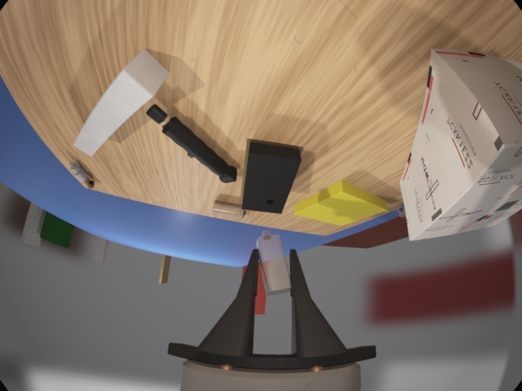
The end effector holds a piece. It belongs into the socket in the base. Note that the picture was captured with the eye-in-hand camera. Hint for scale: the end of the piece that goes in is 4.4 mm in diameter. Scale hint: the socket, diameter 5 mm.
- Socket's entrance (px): (270, 202)
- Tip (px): (265, 231)
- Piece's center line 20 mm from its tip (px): (273, 265)
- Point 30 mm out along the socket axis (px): (269, 245)
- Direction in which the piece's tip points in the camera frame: [-0.18, -0.76, 0.63]
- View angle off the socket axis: 51°
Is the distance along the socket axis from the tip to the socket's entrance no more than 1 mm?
No
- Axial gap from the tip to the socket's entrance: 21.4 mm
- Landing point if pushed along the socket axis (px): (266, 202)
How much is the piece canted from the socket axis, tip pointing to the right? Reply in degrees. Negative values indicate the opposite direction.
-13
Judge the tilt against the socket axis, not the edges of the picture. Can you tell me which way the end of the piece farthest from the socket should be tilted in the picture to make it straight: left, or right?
Left
